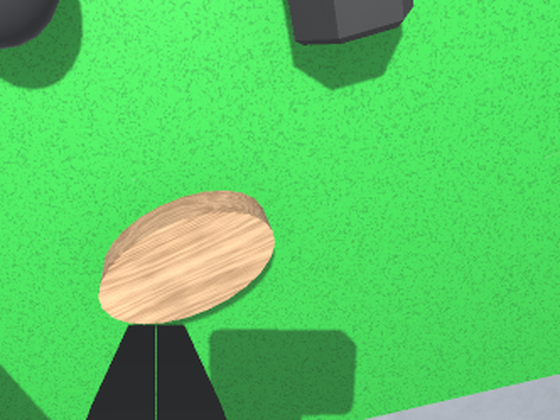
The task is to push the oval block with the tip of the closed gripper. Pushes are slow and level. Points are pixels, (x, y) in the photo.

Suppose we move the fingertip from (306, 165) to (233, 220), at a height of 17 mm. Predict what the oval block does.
It slides along with almost no turn.
